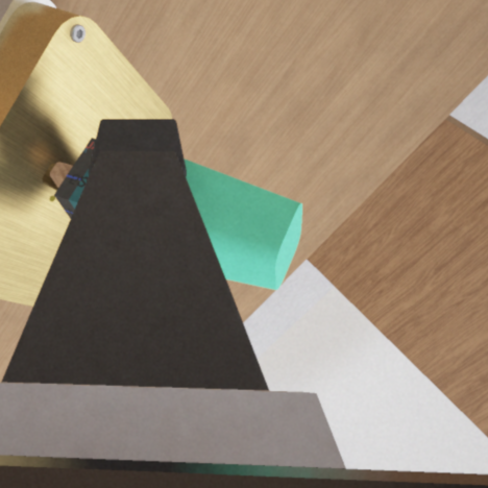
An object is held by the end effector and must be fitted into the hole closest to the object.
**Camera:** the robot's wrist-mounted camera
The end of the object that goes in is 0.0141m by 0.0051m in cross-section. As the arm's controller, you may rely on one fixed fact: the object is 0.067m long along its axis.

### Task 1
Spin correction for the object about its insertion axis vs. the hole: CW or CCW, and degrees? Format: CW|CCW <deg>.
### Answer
CCW 18
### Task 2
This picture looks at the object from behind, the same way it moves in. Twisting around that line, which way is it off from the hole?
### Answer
Clockwise.
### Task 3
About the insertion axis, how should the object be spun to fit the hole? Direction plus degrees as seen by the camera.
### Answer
CCW 18°
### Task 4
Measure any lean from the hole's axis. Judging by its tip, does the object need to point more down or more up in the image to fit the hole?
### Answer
up
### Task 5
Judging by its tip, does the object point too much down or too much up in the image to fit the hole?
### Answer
down
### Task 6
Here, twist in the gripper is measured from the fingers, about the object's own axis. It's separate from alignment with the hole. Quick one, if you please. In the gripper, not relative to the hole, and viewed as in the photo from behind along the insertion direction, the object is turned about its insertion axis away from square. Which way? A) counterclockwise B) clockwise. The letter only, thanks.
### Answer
A
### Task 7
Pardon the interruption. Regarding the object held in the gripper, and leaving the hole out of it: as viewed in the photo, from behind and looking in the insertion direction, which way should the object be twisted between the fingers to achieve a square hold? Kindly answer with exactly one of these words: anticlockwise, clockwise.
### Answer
clockwise
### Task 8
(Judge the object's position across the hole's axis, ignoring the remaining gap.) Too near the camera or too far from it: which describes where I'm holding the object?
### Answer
Too near the camera.
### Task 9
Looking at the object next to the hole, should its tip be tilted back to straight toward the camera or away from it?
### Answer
Its tip should be tilted back away from the camera.
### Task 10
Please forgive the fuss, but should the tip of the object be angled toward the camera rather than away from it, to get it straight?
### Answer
No
